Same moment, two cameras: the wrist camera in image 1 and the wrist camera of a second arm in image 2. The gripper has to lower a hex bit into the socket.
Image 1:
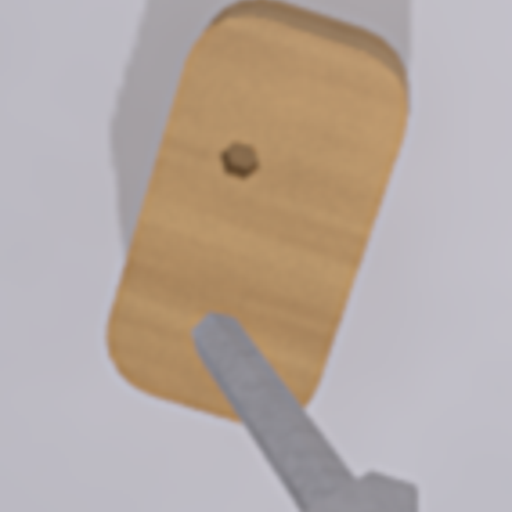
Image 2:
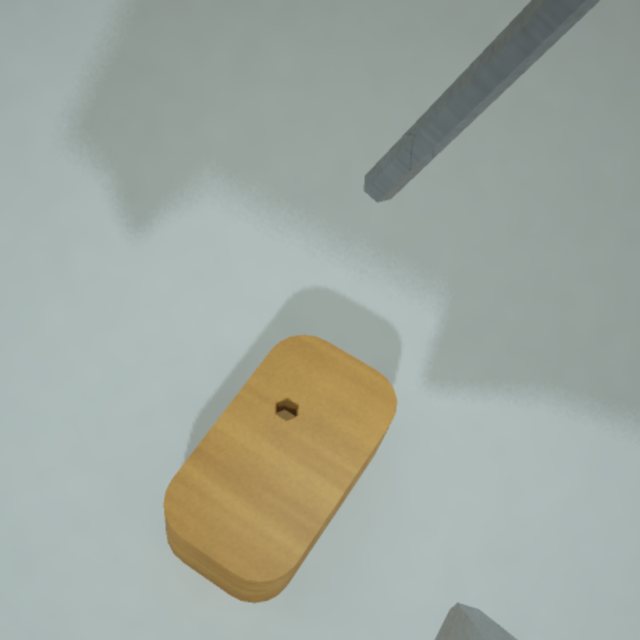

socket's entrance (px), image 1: [239, 160]
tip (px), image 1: [215, 334]
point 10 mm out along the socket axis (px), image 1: [231, 179]
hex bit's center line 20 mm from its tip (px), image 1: [276, 421]
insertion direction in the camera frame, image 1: [0.00, -0.30, 0.95]
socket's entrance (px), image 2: [286, 408]
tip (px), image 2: [376, 188]
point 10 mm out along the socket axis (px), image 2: [292, 386]
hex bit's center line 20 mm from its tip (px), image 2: [470, 94]
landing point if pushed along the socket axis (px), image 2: [310, 413]
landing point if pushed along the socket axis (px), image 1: [277, 156]
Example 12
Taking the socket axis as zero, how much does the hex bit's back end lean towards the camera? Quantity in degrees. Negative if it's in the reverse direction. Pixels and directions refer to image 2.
2
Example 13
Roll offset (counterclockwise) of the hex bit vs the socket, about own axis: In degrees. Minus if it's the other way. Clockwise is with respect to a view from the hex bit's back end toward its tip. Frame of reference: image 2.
0
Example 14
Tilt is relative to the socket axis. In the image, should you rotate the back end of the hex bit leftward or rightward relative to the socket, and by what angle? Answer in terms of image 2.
Leftward, 20°
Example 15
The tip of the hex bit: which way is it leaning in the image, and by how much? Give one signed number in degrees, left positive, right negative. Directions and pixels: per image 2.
20°
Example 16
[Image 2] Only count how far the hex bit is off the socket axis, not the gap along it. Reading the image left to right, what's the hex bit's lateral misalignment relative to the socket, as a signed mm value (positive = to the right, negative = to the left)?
+5 mm
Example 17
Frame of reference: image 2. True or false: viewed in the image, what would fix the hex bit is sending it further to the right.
False
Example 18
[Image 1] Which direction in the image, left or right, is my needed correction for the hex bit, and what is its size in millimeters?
Left, 5 mm
